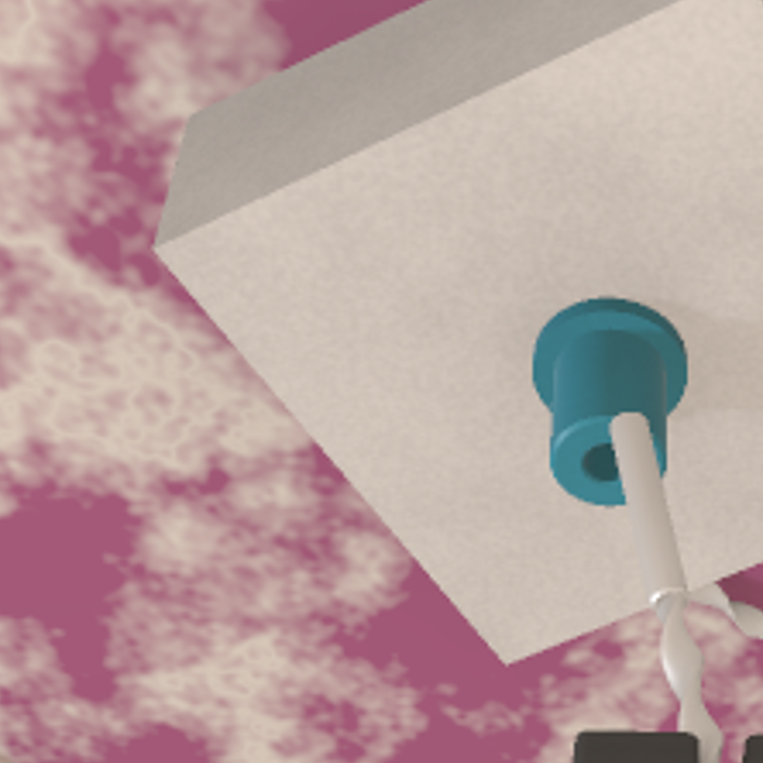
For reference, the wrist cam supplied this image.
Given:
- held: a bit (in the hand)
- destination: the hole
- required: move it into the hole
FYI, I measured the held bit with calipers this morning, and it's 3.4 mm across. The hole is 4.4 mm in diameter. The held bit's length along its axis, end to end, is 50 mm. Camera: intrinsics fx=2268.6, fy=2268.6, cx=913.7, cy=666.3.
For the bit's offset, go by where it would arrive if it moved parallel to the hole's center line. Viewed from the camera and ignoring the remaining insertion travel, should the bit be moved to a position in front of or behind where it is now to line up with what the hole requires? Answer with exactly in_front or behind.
behind
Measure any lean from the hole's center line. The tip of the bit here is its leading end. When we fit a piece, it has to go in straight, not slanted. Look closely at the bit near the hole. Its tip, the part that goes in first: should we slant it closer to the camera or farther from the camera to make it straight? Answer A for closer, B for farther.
B
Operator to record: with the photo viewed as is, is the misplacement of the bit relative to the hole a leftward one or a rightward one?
Rightward
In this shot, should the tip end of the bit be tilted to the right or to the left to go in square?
It should be tilted to the right.
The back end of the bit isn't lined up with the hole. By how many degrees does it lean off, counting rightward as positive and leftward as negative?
+9°
